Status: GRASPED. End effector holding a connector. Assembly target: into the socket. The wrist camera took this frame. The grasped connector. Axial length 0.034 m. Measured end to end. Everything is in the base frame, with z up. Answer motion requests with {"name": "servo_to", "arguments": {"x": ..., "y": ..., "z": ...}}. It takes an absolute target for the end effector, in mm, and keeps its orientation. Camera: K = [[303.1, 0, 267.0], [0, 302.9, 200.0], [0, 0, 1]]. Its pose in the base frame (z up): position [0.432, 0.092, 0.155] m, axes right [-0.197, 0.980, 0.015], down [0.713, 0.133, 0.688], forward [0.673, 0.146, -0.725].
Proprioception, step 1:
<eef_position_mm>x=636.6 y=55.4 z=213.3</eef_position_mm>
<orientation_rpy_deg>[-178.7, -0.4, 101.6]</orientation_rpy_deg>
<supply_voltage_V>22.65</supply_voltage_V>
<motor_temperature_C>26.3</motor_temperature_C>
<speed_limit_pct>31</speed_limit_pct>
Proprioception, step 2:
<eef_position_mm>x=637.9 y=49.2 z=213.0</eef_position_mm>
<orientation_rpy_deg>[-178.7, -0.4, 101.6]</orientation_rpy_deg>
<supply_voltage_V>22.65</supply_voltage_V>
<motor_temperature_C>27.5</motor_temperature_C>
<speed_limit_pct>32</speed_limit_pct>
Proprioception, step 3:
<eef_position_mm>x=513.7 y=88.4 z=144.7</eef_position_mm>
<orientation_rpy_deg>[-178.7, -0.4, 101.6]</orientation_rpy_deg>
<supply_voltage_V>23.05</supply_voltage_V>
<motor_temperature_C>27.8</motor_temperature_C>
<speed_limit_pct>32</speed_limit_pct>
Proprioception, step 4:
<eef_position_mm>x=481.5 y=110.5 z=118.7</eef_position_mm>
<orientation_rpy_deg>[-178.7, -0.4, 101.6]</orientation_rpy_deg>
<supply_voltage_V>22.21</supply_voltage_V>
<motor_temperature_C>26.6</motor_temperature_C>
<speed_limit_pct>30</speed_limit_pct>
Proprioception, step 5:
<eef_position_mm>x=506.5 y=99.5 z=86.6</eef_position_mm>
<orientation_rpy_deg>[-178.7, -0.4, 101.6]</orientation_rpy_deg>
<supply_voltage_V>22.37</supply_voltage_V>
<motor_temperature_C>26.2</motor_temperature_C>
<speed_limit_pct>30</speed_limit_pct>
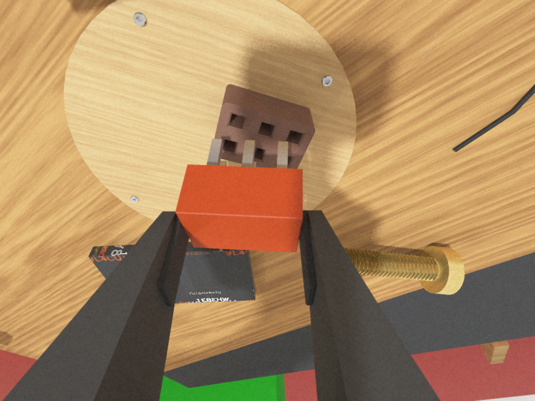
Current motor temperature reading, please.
26.2 C
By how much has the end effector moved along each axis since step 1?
x=-130.1 y=44.1 z=-126.7
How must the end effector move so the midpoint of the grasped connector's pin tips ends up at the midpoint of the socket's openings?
{"name": "servo_to", "arguments": {"x": 507.0, "y": 103.8, "z": 76.4}}
